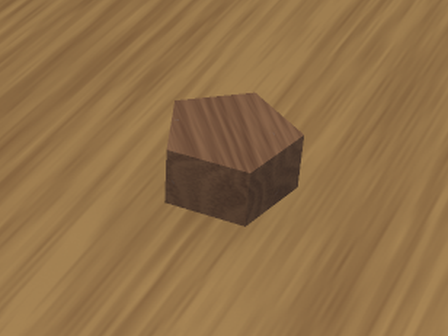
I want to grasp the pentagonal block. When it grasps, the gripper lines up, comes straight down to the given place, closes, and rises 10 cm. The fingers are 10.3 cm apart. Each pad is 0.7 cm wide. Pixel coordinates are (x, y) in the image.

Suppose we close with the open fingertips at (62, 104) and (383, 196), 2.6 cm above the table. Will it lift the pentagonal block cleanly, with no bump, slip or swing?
No
